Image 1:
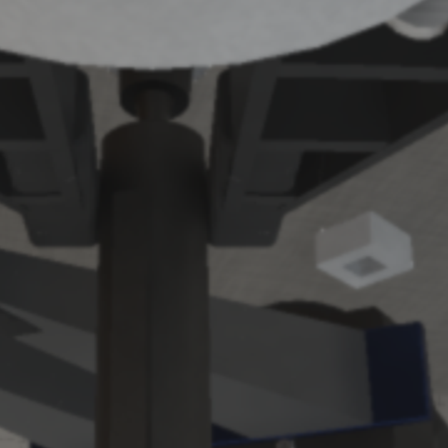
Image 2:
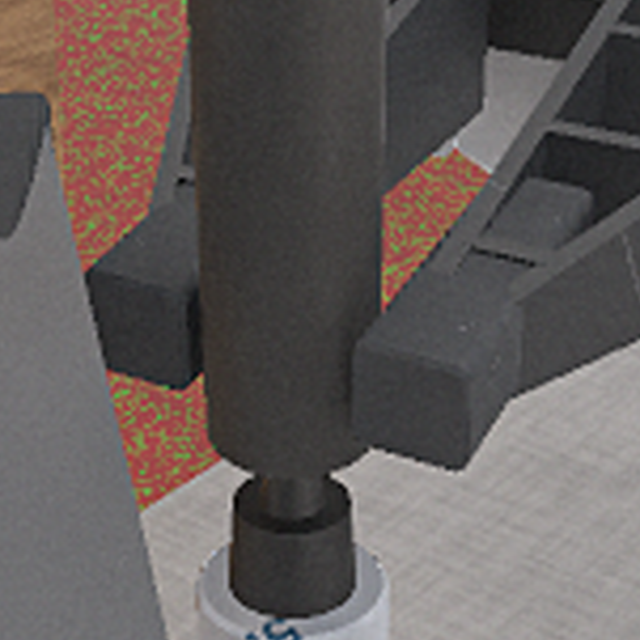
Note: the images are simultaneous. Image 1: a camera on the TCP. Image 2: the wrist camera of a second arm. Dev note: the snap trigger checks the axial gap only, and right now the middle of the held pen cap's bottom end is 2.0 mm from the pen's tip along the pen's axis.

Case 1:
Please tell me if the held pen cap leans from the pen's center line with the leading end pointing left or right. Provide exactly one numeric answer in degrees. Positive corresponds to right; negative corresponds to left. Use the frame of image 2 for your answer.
0
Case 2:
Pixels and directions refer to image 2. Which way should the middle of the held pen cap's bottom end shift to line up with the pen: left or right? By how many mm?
0.1 mm left
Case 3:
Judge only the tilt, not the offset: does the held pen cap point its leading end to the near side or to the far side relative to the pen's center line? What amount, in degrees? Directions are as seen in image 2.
6° to the far side
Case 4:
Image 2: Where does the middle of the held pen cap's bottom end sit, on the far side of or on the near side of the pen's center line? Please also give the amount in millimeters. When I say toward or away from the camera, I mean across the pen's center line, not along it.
0.0 mm
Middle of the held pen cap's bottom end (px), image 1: (153, 144)
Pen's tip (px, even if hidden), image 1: (152, 132)
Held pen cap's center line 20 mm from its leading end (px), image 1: (153, 273)
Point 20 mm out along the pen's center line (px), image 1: (147, 254)
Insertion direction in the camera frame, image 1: [0.04, -0.90, 0.44]
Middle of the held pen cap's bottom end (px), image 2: (292, 426)
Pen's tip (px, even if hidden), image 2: (291, 445)
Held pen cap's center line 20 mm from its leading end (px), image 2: (289, 230)
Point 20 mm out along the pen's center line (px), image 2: (290, 240)
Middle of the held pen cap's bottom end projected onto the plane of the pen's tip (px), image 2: (292, 446)
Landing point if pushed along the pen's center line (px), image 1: (153, 132)
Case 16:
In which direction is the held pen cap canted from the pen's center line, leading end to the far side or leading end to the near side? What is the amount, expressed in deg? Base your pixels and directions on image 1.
5° to the near side
